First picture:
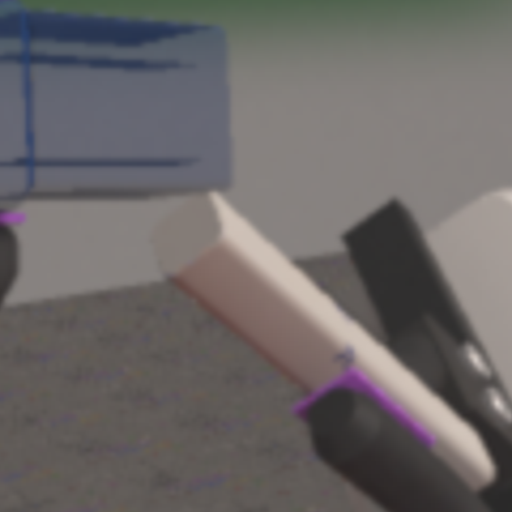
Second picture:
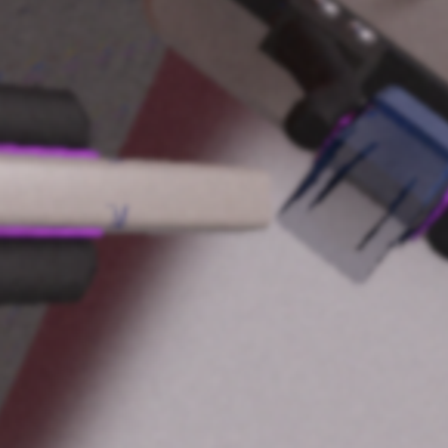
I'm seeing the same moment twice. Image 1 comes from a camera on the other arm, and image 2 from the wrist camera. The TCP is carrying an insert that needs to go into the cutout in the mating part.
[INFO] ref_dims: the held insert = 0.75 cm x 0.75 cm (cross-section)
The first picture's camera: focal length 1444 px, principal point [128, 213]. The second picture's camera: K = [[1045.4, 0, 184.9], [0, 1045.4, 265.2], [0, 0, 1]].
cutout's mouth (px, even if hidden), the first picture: [177, 116]
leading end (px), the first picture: [186, 231]
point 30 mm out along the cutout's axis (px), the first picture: [409, 124]
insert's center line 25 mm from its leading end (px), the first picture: [330, 357]
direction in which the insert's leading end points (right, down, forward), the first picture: [-0.61, -0.53, -0.59]
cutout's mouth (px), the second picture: [347, 212]
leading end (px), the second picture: [252, 201]
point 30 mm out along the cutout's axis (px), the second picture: [273, 287]
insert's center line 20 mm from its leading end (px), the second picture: [117, 196]
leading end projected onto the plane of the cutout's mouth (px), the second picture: [263, 193]
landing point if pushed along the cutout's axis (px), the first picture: [149, 232]
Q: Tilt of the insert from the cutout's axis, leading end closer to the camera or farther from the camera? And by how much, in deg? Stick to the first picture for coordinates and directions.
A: 6.0° closer
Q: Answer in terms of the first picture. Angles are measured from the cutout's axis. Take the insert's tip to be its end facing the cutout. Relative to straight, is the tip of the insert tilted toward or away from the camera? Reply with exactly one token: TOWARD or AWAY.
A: TOWARD
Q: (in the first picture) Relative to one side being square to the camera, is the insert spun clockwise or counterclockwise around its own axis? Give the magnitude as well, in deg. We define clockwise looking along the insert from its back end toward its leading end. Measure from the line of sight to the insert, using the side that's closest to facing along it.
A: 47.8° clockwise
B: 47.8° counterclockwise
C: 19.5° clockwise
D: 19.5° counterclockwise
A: D
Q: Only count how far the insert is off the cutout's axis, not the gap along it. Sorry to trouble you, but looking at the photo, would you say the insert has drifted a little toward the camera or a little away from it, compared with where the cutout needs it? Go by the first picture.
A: away
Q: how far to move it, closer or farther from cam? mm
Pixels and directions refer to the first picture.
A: closer, 4 mm
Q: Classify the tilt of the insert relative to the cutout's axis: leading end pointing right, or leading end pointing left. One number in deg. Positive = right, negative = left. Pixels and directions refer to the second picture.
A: 31.0
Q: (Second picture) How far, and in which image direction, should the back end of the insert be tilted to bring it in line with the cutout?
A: 31.0° to the right
